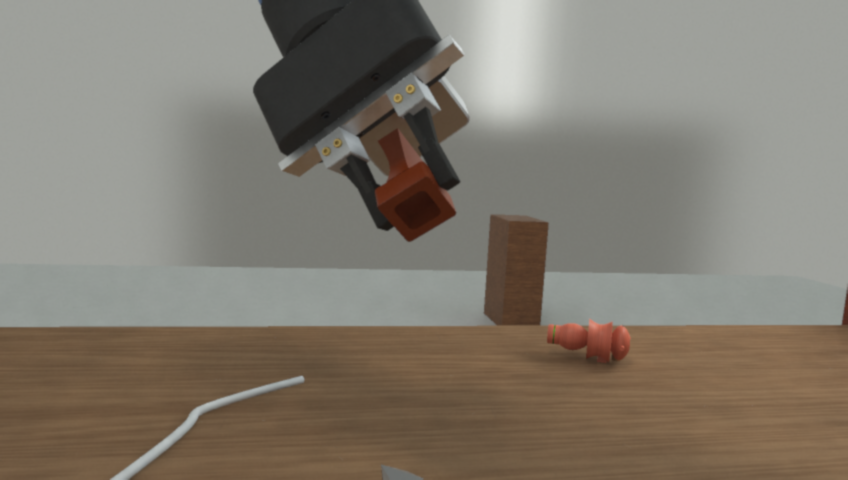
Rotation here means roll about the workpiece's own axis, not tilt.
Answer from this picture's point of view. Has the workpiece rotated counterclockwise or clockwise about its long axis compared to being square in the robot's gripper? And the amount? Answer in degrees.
Clockwise, 4 deg
